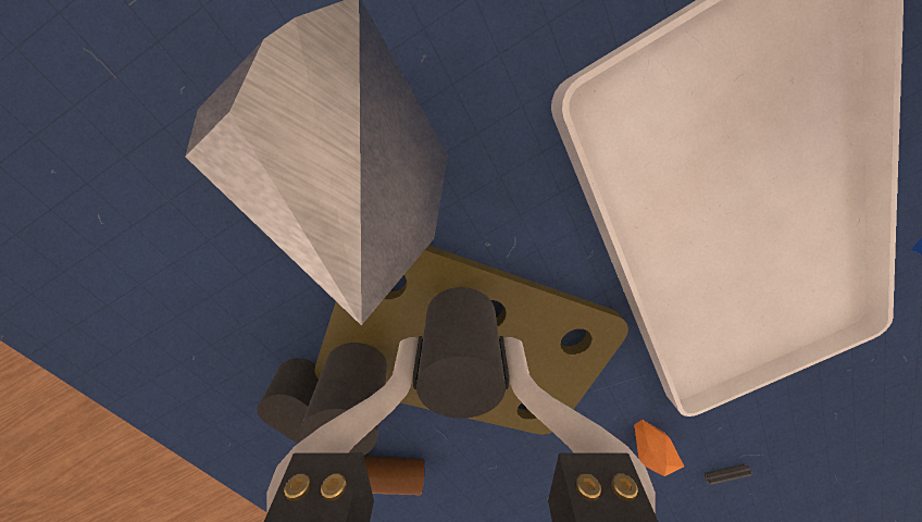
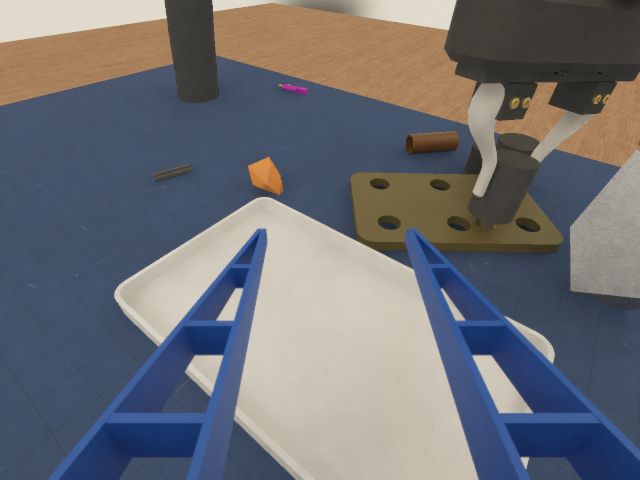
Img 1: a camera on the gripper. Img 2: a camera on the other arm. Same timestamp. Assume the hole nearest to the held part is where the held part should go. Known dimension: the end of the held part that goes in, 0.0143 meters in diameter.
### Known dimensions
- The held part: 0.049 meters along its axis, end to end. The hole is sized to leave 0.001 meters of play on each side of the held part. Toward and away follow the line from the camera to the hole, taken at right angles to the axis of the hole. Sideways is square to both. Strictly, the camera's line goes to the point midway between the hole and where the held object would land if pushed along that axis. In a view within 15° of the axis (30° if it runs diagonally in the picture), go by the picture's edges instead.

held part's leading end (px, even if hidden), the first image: (461, 302)
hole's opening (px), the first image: (489, 315)
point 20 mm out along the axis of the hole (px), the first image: (496, 341)
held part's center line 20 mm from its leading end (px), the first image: (461, 331)
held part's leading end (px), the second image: (484, 224)
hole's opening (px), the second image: (458, 223)
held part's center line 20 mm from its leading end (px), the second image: (495, 199)
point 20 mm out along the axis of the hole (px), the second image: (468, 200)
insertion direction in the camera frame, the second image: [-0.02, 0.74, 0.68]
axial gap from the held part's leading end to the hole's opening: 2.3 mm
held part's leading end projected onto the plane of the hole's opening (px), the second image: (483, 226)
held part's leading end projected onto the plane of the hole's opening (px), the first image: (460, 299)
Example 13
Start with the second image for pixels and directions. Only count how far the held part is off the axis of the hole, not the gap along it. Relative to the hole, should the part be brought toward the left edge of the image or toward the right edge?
It should be brought toward the left edge.
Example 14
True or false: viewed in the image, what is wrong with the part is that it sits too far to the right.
True
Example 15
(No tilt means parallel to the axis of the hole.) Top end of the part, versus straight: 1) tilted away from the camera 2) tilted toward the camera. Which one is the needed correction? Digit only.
2
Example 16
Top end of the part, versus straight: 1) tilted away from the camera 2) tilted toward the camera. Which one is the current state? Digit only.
1
